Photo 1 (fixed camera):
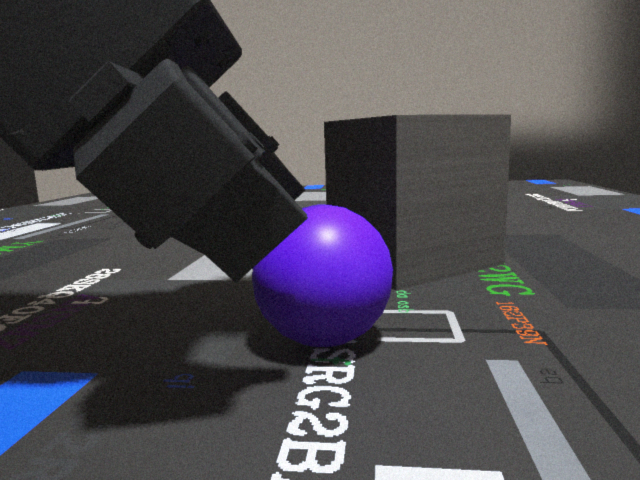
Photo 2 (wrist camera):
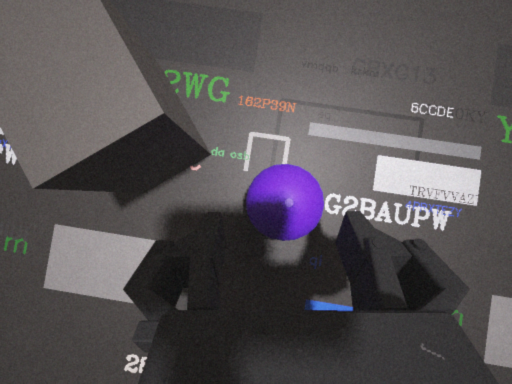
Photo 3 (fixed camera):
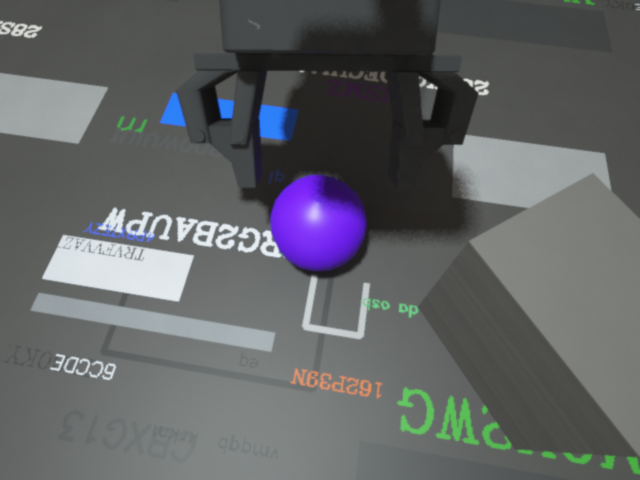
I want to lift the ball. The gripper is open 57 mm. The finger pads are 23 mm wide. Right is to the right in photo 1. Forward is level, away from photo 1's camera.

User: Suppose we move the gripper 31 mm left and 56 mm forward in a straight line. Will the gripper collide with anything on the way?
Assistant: No.
